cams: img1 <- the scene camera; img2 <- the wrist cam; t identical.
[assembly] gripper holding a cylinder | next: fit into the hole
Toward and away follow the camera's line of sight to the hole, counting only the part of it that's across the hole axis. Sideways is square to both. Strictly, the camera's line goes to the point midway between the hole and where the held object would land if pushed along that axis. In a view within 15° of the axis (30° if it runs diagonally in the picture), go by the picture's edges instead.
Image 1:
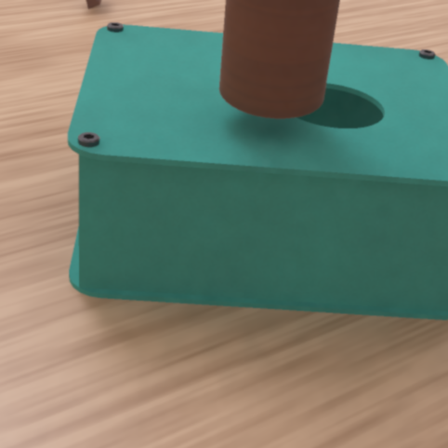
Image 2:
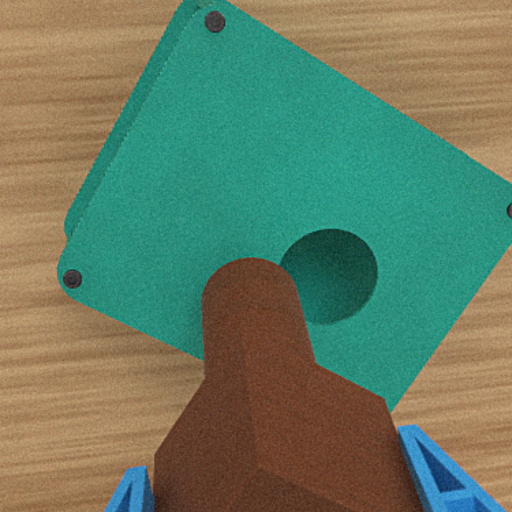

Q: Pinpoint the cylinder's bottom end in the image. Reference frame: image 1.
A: [271, 91]

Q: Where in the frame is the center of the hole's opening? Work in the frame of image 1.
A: [331, 104]

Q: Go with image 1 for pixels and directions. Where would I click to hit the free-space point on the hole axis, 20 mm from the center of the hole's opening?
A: [344, 32]

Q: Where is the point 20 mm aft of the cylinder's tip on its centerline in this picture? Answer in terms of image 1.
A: [280, 14]

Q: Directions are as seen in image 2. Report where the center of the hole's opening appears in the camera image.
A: [327, 278]

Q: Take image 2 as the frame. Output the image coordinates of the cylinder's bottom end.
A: [250, 302]

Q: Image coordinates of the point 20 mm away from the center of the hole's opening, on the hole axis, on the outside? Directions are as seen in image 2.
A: [343, 305]

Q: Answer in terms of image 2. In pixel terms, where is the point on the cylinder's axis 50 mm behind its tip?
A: [264, 399]

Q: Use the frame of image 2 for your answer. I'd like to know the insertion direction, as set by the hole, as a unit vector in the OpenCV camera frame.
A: [-0.16, -0.42, 0.89]

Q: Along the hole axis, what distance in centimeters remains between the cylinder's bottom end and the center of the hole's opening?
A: 0.8 cm

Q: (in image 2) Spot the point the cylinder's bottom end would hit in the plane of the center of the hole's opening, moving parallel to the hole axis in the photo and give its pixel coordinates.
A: [246, 291]

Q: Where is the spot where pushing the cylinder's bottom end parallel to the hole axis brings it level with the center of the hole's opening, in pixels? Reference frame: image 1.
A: [267, 121]

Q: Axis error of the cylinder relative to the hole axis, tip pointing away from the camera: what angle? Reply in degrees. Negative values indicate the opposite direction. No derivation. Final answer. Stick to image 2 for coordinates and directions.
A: -1

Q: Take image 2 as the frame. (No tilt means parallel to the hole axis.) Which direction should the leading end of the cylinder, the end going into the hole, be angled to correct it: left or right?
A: left

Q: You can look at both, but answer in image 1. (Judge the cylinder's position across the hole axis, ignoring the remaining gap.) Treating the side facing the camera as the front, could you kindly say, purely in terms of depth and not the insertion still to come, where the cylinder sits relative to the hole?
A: In front of it
